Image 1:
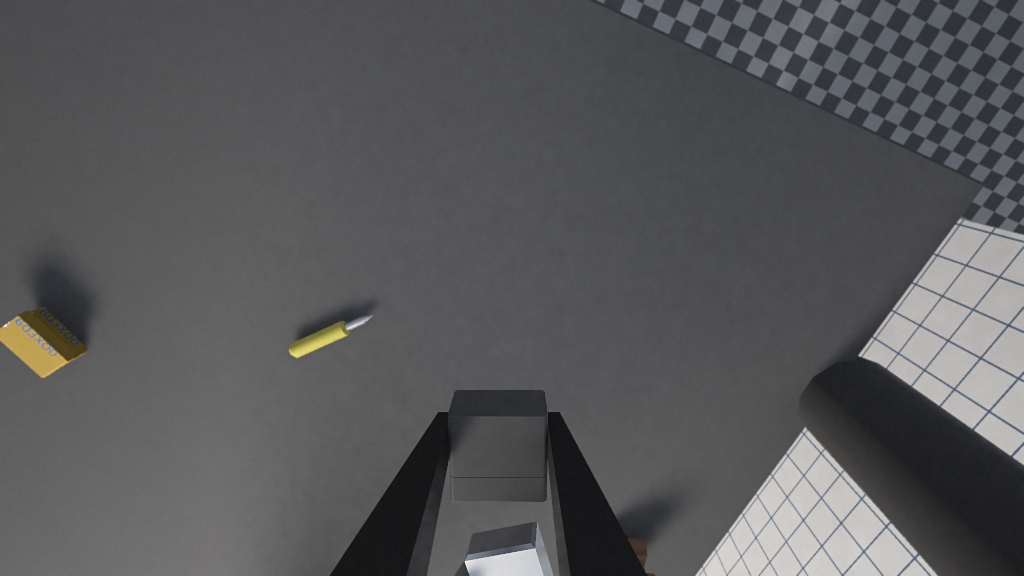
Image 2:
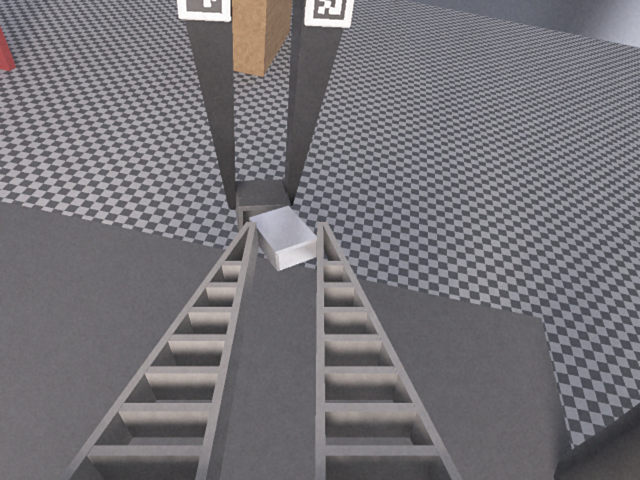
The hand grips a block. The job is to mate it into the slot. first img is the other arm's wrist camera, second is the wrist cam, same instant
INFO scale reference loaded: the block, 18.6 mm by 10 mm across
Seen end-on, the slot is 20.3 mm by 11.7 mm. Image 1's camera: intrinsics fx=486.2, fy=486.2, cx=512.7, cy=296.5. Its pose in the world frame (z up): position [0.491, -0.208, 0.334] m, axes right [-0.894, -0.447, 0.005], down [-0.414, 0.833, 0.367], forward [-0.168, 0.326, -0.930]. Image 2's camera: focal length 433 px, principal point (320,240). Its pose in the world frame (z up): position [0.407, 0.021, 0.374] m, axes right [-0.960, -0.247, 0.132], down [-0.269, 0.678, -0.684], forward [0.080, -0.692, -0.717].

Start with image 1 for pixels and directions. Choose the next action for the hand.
Tilt the block's tail end 16° left and 3° to the far side, pivoting on its tip. Twist it 5° clockwise, as seen from its tail end. Move the block 7.6 mm to the far side. Then push it straight in.

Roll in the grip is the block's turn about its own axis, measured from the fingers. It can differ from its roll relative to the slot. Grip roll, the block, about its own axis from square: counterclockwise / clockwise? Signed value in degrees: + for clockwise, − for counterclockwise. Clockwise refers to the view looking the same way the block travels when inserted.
0

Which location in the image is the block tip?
(500,538)

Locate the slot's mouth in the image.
(499,484)

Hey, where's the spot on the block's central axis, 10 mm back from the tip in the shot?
(511,570)

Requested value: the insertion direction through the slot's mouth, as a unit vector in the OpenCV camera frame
[0.00, -0.98, -0.21]

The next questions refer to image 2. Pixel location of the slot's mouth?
(264,220)

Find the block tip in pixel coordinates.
(269,219)

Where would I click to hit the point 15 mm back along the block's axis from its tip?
(283,237)

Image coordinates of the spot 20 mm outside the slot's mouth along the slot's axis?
(270,246)

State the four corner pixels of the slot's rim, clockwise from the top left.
(242,210), (286,208), (285,228), (243,231)

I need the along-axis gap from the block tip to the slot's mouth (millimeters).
10.7

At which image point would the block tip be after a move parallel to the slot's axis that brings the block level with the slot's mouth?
(266,206)

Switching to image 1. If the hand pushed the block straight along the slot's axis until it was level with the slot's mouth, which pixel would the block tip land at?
(500,501)
